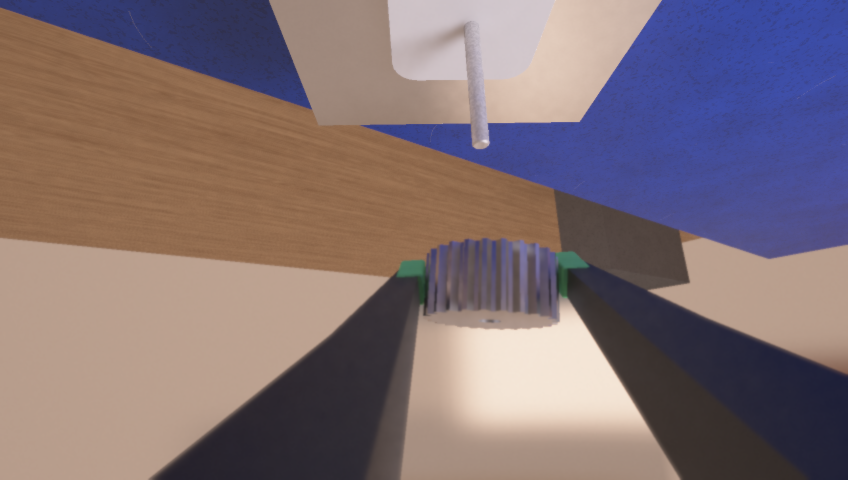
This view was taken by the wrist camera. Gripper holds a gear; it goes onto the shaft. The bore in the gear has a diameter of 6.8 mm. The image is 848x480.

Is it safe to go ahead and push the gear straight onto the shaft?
No. Tilt the gear's tail end 5° right and 3° farther from the camera, pivoting on its leading end. Move the gear 2 mm farther from the camera. Then push it straight on.
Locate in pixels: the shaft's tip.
(480, 145)
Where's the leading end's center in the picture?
(490, 259)
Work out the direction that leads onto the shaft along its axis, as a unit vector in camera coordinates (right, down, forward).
[-0.04, -0.96, 0.27]
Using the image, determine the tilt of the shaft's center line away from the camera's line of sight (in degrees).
61°
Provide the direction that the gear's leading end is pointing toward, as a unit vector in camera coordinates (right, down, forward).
[0.06, -0.95, 0.30]
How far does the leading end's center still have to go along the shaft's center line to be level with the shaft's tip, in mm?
41 mm
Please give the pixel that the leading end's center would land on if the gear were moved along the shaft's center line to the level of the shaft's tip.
(481, 143)
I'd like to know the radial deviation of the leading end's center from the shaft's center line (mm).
2 mm
